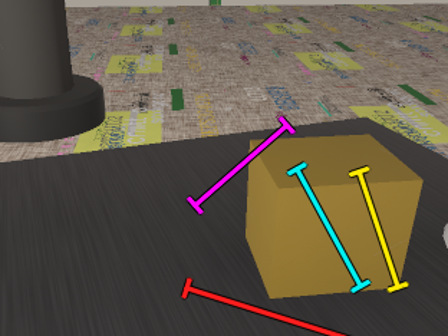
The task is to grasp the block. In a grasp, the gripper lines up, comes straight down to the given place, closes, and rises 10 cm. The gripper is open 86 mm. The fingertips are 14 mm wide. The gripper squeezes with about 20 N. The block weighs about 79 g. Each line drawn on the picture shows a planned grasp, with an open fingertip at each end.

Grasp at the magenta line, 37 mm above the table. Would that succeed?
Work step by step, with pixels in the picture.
Open fingertips: (195, 205) and (287, 125)
Way in: clear.
The fingers overlap it by 6 mm from their tips.
They meet a corner or a slope.
That's too steep for friction to hold.
Answer: No.
